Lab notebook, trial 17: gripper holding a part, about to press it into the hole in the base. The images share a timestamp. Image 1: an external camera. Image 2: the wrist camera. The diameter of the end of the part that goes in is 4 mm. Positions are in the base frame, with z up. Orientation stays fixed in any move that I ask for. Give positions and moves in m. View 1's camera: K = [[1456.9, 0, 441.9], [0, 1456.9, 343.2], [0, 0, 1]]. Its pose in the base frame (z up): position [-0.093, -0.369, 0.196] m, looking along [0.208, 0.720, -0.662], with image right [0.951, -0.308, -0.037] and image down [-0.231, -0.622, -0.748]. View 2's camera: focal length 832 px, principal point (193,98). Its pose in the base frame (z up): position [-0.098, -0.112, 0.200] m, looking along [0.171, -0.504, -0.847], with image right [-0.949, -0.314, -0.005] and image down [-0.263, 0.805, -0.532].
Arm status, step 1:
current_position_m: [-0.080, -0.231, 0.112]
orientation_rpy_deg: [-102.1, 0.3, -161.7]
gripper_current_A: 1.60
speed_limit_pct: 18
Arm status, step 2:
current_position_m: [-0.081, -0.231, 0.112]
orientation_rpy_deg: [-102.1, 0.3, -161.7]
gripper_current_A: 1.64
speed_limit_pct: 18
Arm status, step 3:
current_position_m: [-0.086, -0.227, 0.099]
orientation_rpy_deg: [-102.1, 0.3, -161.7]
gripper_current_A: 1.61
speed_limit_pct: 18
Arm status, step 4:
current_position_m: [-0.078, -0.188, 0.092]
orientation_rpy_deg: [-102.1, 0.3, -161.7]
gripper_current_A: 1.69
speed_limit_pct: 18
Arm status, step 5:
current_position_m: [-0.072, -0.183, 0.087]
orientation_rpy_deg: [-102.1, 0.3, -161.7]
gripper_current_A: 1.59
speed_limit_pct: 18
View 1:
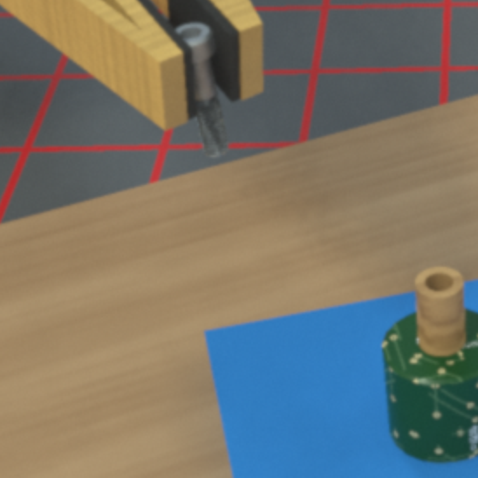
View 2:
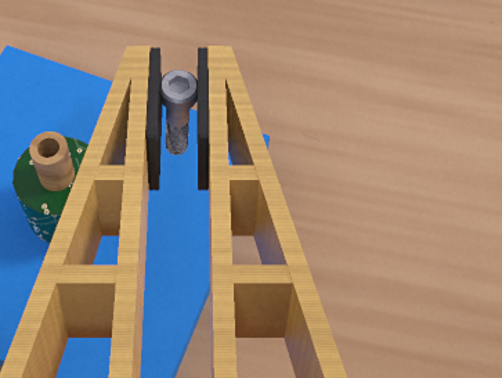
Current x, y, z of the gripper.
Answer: [-0.072, -0.183, 0.087]

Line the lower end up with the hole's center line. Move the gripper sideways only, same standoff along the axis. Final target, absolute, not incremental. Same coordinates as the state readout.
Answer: [-0.039, -0.190, 0.087]

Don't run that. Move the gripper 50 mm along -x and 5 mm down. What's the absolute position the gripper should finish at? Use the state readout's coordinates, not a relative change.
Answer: [-0.122, -0.183, 0.082]
